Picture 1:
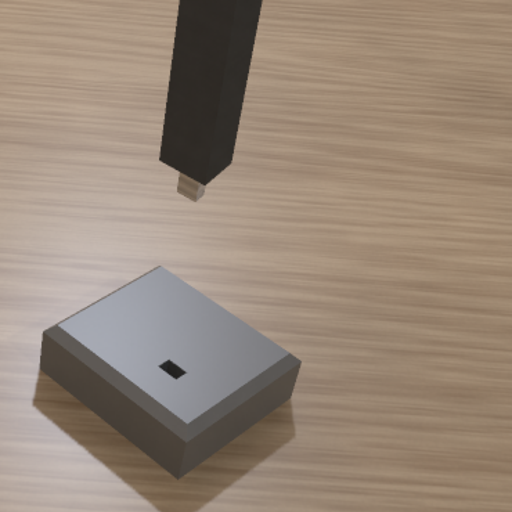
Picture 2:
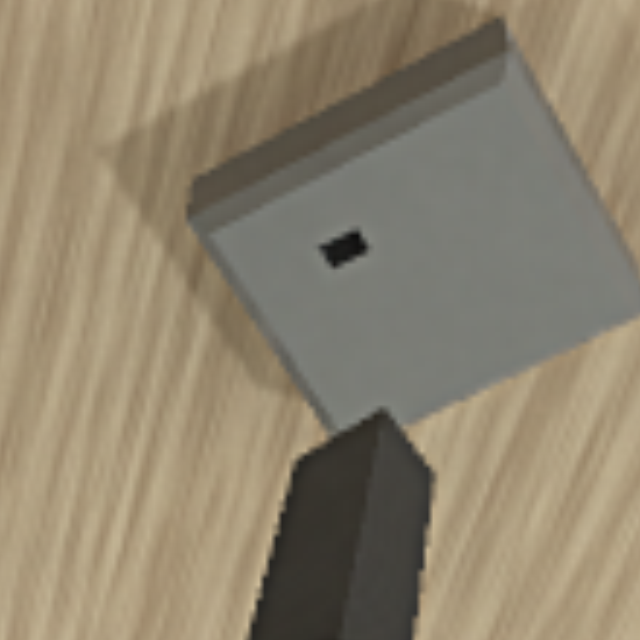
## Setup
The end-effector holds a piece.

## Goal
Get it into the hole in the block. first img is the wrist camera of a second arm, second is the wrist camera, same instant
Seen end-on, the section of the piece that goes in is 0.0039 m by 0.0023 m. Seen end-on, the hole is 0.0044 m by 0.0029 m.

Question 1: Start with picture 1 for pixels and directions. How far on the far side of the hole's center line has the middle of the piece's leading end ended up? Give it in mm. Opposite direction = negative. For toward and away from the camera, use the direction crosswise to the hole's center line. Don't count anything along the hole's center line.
1.0

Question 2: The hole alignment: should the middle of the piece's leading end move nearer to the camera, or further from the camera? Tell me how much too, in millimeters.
1.0 mm nearer

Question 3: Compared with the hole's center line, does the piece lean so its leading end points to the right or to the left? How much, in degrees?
1° right

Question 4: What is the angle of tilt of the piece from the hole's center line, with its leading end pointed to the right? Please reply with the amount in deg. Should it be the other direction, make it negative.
1

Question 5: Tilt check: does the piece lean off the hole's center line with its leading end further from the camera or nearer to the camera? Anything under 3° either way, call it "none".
Further

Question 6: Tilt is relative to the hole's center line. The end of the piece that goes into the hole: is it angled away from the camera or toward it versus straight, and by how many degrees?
Away from the camera, 8°
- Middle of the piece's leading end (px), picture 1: (190, 193)
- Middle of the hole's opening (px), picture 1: (172, 369)
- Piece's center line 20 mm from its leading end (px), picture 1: (205, 95)
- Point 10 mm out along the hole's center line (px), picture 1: (180, 329)
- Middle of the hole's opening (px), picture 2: (344, 249)
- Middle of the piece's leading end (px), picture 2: (372, 428)
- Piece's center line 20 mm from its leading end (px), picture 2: (348, 548)
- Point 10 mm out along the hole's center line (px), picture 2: (345, 294)
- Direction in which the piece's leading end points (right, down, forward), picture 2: [0.14, -0.42, 0.90]
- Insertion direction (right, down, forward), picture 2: [0.03, -0.49, 0.87]
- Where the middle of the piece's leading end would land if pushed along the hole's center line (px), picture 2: (365, 231)
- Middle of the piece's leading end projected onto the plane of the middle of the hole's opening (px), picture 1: (158, 363)

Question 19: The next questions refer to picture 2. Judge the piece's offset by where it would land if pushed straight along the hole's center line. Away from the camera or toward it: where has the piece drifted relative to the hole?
Toward it

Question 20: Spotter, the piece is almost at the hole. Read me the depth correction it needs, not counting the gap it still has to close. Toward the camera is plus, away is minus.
-2.0 mm

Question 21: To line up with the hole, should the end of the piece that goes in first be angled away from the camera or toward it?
toward

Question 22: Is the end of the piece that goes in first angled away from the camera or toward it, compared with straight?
away
